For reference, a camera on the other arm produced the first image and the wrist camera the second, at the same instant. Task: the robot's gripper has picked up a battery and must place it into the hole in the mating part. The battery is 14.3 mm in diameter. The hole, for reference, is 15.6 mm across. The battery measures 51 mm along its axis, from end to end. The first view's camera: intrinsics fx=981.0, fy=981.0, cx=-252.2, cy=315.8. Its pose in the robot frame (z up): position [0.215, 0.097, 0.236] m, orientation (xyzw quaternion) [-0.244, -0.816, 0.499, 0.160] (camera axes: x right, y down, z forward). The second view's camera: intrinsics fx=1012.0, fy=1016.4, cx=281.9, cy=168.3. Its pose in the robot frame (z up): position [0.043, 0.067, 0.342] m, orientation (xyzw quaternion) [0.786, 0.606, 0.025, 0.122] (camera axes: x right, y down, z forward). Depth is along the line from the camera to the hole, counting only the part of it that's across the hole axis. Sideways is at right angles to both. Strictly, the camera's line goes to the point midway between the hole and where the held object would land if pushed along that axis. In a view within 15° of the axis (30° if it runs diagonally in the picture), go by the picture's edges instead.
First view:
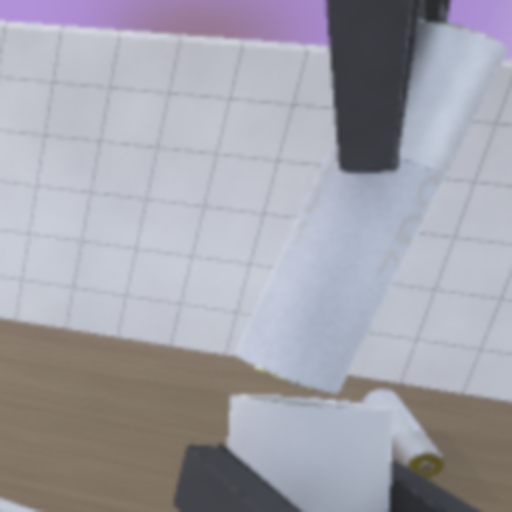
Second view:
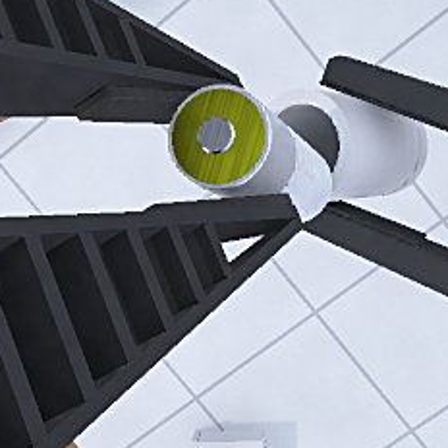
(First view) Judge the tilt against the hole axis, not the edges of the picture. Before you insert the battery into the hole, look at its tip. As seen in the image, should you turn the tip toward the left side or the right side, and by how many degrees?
The right side, 20 degrees

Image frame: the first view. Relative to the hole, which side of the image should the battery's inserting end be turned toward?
Right

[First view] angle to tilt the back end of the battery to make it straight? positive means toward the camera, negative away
-3°

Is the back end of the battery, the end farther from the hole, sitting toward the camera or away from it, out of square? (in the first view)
Toward the camera

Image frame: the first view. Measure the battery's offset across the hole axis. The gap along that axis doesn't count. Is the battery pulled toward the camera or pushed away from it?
pulled

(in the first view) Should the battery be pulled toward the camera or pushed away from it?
pushed

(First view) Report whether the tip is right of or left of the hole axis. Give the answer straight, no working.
left

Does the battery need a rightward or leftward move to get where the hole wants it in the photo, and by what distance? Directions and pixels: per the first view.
Rightward, 3.5 mm
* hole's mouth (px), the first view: [309, 402]
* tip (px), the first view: [283, 374]
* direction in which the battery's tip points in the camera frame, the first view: [-0.32, 0.92, 0.22]
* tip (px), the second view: [293, 184]
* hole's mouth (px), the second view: [300, 146]
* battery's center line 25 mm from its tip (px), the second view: [261, 164]
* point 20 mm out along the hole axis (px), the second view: [242, 146]
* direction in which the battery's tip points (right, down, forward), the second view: [0.21, 0.14, 0.97]
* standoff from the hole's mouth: 4.1 mm
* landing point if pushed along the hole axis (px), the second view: [304, 183]
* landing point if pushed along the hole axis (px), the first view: [282, 402]
